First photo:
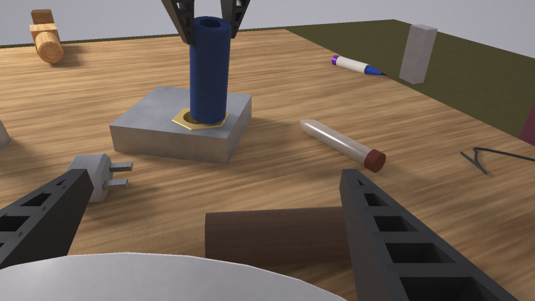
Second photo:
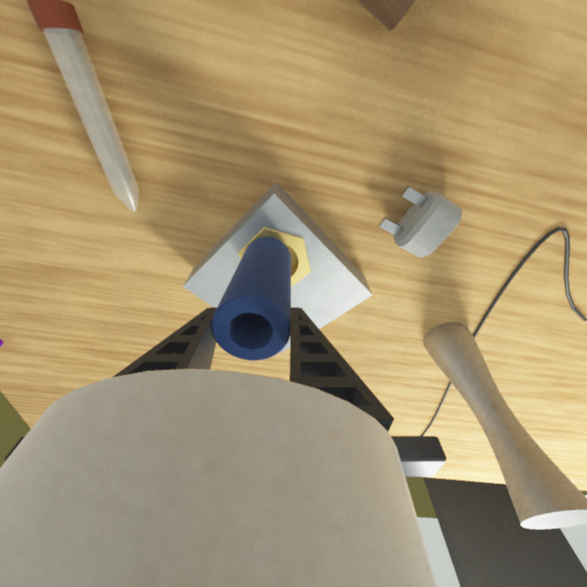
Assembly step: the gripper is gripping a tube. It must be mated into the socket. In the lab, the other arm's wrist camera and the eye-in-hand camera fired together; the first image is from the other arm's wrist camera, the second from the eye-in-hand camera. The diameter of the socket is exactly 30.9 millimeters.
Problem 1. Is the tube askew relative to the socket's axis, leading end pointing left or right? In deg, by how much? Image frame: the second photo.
1 deg right
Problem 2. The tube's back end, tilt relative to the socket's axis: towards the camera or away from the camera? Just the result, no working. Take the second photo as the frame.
Towards
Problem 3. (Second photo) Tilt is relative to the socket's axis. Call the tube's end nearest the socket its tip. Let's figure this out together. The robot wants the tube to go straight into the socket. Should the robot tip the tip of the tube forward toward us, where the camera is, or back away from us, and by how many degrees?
Forward toward us, 10 degrees.
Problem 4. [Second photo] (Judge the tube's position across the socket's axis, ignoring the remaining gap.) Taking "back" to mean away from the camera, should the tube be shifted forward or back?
back
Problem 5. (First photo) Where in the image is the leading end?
(208, 113)
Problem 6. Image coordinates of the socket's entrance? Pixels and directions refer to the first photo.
(201, 116)
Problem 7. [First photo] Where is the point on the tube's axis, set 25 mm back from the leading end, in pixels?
(208, 88)
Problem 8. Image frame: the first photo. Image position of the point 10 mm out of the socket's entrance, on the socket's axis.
(200, 105)
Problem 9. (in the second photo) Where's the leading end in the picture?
(267, 259)
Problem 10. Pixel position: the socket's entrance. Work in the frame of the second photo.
(275, 262)
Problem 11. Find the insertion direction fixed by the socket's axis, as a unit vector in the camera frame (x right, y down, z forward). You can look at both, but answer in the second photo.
[0.00, -0.60, 0.80]
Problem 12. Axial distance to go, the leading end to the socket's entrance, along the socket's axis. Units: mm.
2.7 mm
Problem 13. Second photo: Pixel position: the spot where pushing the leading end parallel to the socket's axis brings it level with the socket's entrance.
(268, 257)
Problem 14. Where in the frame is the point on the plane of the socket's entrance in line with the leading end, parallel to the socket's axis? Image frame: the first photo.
(208, 116)
